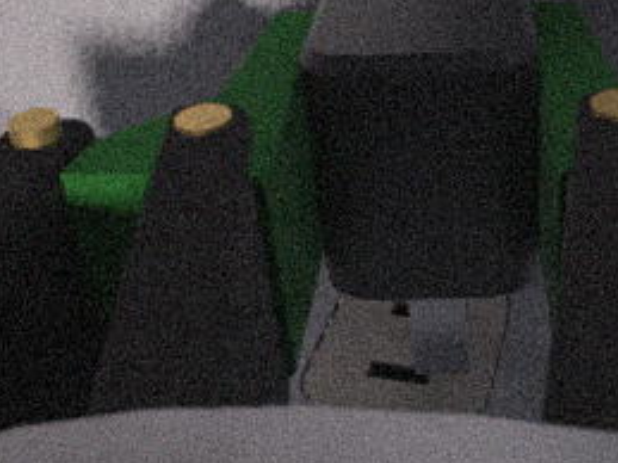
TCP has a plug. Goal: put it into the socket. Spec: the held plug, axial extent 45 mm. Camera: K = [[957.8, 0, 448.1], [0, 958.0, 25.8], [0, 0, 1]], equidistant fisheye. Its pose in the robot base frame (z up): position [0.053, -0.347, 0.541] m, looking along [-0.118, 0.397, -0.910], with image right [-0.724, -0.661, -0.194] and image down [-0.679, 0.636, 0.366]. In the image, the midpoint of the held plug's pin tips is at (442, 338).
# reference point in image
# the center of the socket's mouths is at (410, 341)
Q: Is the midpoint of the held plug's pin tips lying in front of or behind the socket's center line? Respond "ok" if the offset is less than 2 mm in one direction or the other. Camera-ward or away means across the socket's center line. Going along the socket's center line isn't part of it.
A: In front
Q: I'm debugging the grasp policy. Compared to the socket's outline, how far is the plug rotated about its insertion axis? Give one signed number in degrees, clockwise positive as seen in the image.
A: -11°
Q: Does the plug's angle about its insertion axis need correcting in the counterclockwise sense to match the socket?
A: No.
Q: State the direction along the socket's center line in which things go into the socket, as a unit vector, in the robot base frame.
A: [-0.68, 0.74, 0.00]
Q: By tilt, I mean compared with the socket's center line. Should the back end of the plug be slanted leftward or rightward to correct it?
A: It should be slanted rightward.
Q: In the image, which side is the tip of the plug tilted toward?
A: Right
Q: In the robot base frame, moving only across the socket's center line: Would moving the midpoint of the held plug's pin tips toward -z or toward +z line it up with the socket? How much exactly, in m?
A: -z, 0.0030 m
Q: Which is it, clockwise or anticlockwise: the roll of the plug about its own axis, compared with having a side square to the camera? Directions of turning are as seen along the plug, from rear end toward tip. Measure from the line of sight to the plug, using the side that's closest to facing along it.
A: Clockwise
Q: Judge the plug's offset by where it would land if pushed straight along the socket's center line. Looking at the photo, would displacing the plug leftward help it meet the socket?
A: Yes
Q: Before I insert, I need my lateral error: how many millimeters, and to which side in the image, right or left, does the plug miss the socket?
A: 4.1 mm, right
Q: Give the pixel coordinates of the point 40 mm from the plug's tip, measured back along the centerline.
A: (424, 45)
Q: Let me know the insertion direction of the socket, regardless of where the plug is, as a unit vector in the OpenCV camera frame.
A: [0.00, 0.93, 0.37]
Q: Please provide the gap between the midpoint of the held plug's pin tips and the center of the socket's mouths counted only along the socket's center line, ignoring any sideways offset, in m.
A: 0.0039 m
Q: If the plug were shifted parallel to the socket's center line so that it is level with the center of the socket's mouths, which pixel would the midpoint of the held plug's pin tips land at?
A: (443, 360)
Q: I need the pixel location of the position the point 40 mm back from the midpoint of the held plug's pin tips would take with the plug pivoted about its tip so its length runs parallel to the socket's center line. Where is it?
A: (440, 43)
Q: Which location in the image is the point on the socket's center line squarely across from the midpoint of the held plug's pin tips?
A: (409, 318)
